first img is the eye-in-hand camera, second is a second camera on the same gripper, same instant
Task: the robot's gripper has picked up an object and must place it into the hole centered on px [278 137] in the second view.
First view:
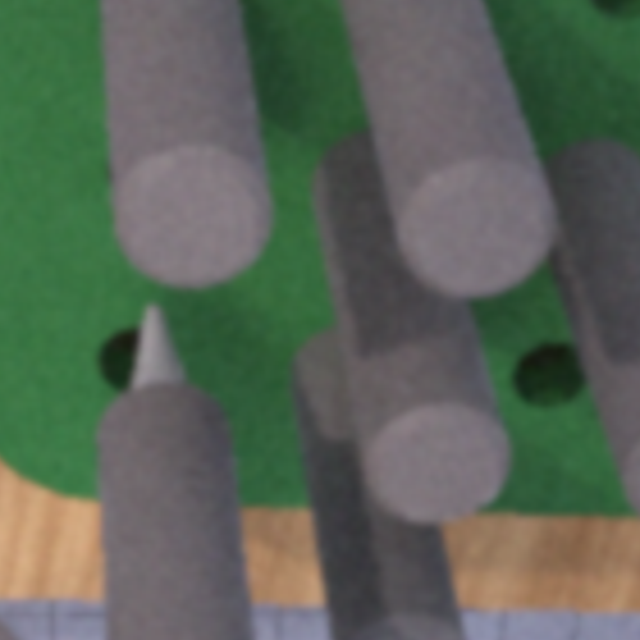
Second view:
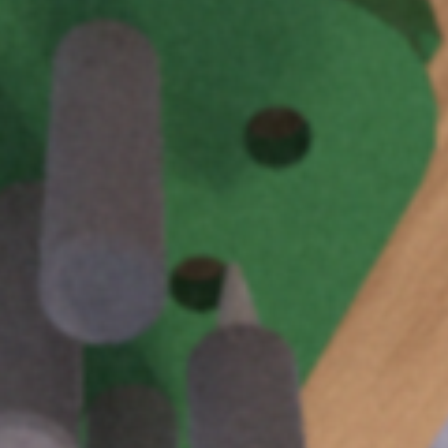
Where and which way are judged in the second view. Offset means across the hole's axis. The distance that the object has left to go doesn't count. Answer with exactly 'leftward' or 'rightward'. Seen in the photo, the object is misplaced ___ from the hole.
leftward
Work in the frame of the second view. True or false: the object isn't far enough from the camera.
False
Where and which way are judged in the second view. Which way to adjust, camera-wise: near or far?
Near.
